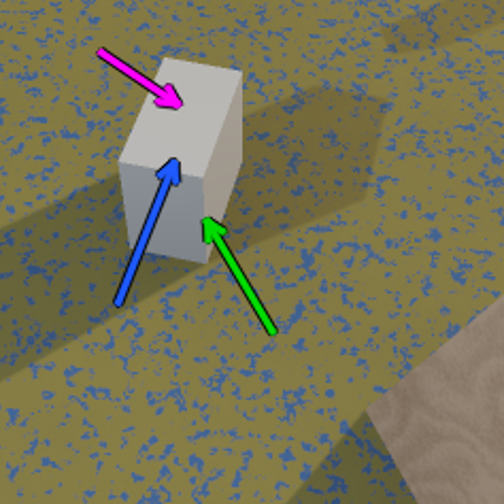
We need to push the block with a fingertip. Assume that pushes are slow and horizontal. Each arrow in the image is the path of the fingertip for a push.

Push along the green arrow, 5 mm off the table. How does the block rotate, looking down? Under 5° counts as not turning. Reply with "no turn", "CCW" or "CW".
CW
